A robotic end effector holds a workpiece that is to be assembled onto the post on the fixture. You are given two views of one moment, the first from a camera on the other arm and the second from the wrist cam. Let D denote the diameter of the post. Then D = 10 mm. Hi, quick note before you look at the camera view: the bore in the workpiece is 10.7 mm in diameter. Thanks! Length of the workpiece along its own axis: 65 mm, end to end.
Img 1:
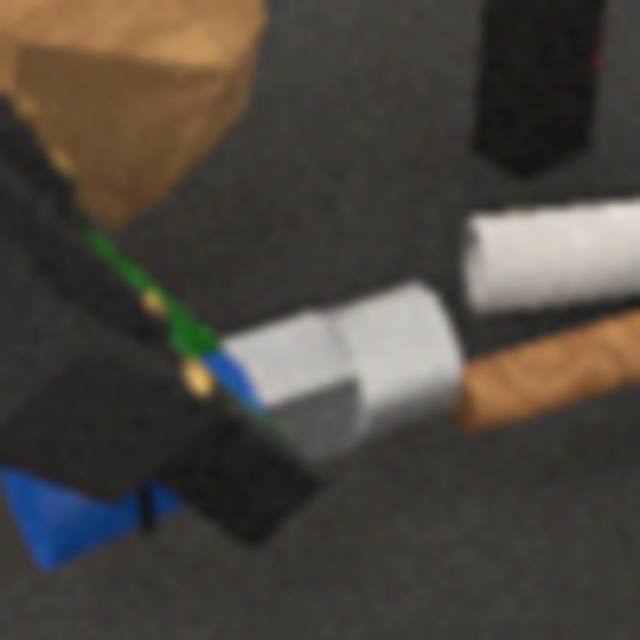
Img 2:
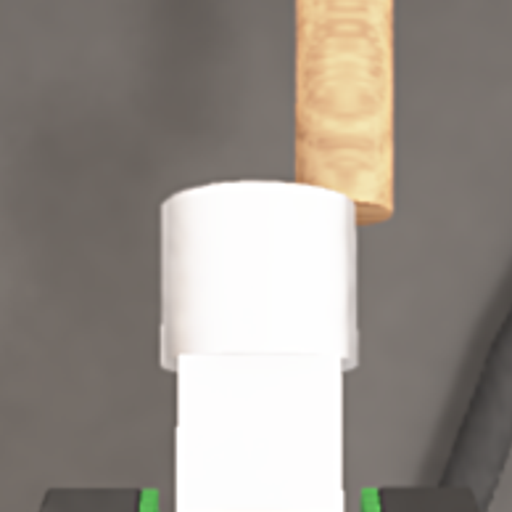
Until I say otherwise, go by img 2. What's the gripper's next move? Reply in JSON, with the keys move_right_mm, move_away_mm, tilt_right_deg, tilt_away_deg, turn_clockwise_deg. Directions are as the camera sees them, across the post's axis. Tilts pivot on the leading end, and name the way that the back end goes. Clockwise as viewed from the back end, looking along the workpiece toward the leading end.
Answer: {"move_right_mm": 8.5, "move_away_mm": 4.6, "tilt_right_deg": -1, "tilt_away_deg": -2, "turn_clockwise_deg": 0}
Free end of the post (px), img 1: (461,401)
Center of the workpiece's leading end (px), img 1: (432,345)
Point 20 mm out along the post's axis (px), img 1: (339,439)
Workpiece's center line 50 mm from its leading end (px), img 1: (121,452)
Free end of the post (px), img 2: (343,213)
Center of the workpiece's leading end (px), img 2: (259,205)
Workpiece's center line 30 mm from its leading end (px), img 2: (259,511)
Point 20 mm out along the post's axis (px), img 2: (342,408)
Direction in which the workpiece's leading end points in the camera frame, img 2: [-0.01, -0.99, 0.16]
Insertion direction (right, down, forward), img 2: [0.01, -0.98, 0.20]
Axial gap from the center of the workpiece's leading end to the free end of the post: 0.5 mm
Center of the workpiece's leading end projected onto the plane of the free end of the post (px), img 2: (259,200)
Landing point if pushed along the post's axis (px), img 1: (435,345)
